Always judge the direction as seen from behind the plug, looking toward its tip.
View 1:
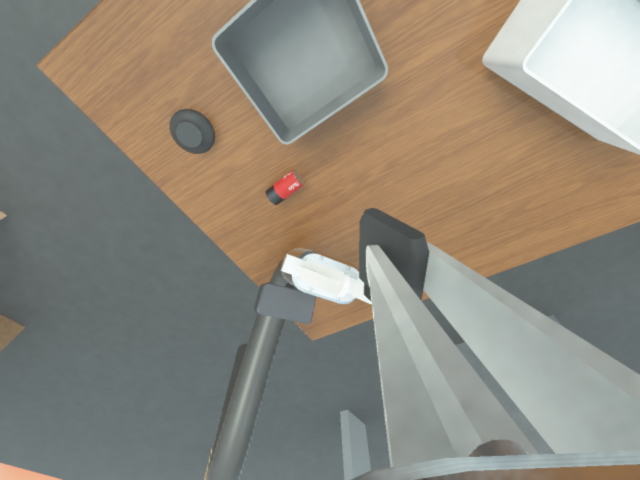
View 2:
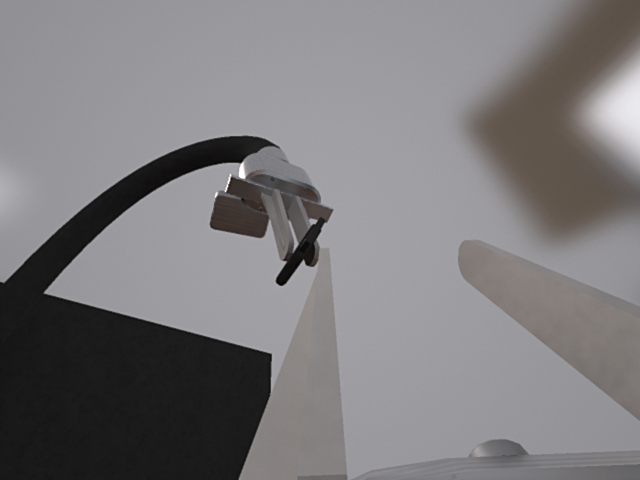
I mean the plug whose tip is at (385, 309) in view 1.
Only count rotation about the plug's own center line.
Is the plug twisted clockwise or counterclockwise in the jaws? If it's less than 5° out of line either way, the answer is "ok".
Counterclockwise
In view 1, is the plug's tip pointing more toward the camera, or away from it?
Away
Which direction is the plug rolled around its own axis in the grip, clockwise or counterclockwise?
Counterclockwise
